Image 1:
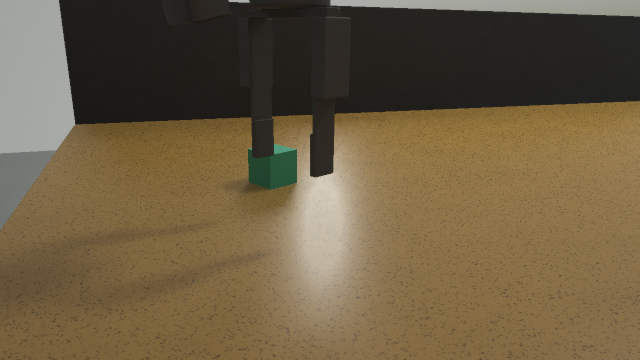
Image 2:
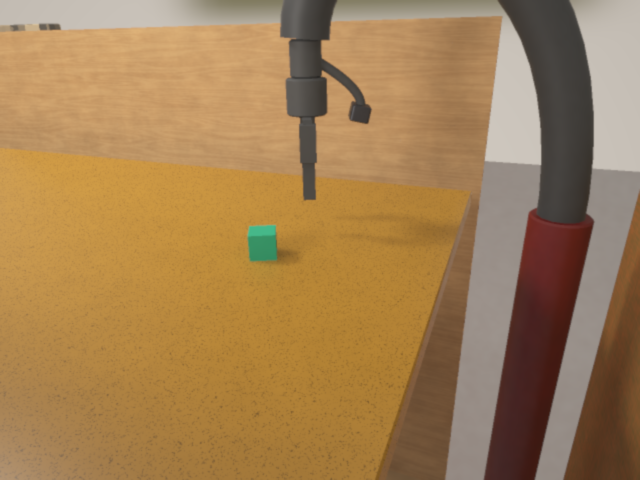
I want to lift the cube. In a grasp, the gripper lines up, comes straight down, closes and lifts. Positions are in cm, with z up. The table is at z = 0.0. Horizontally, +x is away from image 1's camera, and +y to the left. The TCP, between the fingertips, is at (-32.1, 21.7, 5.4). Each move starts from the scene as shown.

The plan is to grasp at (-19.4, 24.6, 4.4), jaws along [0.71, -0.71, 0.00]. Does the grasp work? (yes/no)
no

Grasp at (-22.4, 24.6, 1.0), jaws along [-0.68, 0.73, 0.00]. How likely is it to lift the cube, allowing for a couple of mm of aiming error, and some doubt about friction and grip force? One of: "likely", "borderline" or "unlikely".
unlikely

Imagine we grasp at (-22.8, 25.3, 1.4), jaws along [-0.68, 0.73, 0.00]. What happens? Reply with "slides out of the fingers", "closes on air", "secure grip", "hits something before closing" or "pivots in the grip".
hits something before closing
